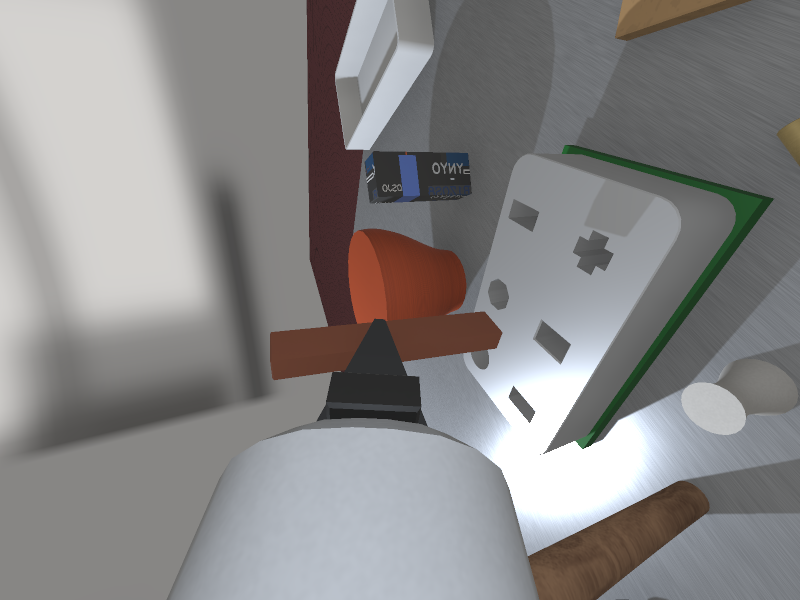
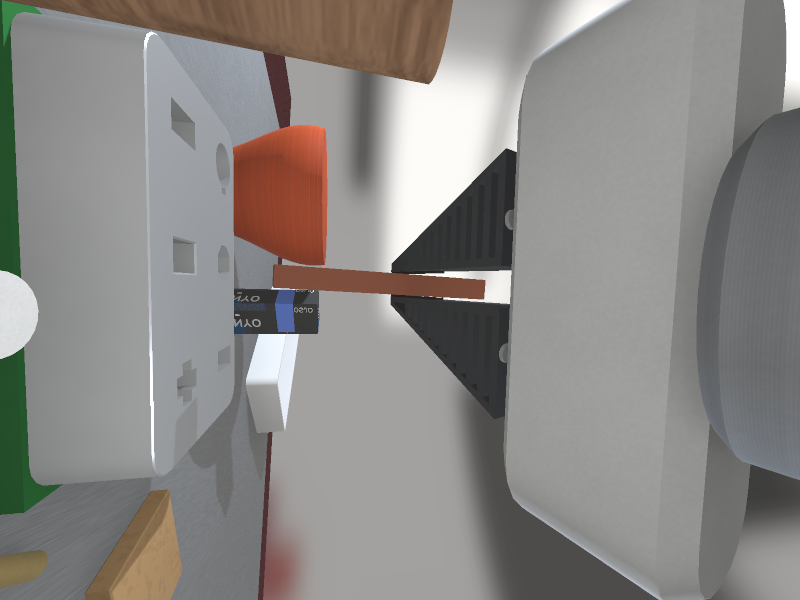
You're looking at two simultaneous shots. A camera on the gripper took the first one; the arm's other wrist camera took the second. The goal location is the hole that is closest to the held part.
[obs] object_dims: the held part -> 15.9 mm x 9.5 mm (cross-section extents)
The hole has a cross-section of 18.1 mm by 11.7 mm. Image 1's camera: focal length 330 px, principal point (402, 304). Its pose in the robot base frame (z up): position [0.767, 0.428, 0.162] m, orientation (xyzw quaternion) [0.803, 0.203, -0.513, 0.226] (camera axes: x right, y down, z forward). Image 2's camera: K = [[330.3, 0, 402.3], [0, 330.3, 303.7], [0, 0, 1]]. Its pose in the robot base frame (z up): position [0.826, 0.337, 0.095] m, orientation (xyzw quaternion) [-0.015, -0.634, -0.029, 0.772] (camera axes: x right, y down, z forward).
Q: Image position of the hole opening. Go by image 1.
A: (550, 341)
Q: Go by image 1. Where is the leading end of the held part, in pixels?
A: (491, 329)
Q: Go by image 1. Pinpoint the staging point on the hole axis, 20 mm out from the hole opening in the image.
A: (518, 349)
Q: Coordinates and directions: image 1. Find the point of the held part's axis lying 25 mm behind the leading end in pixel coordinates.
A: (442, 335)
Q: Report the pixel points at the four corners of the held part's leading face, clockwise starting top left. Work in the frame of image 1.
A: (485, 312), (502, 332), (497, 346), (480, 326)
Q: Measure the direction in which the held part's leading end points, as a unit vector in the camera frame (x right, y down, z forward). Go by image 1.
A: [0.94, -0.08, 0.33]
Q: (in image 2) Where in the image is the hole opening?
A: (185, 257)
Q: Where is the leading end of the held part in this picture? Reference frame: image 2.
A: (274, 276)
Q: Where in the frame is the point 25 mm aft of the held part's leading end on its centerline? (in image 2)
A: (334, 280)
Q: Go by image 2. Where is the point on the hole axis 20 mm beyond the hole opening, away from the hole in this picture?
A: (243, 259)
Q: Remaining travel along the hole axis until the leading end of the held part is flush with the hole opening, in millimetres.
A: 29.4 mm
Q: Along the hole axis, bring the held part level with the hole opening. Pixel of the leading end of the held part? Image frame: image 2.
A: (197, 274)
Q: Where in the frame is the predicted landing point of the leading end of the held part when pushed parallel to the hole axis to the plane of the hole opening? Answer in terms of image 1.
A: (539, 318)
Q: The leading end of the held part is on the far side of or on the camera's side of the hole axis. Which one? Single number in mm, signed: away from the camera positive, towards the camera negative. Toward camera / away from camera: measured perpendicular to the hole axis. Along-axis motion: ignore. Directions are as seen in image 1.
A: 2.6
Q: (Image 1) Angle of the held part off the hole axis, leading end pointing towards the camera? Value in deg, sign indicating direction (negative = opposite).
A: 2
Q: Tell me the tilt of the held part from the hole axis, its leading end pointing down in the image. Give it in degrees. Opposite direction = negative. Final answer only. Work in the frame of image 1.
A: 5
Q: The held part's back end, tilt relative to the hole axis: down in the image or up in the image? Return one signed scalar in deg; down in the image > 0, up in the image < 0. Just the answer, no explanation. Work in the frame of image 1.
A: -5
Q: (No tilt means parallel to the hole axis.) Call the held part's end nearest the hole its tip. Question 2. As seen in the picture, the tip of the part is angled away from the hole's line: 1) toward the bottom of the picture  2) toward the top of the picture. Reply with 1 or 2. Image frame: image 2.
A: 2
